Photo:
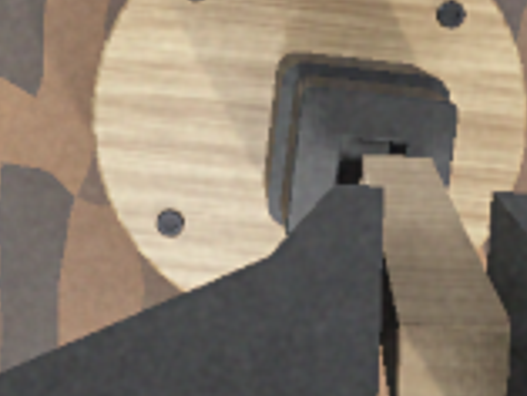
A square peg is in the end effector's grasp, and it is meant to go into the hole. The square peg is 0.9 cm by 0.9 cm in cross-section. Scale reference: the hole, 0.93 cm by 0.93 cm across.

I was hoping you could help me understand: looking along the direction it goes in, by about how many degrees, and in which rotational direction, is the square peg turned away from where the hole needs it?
5° counterclockwise
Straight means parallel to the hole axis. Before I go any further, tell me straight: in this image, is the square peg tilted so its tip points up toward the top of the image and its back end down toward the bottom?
Yes
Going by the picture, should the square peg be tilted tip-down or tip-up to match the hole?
tip-down
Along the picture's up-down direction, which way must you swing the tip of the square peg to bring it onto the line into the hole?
Downward
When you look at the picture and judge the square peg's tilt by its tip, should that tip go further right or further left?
The tip should go further left.
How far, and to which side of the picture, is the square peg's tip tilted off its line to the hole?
3° to the right
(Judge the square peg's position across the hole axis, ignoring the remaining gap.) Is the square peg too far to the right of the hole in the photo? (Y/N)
Y
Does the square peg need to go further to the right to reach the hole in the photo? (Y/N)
N
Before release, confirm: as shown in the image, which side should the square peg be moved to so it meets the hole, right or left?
Left
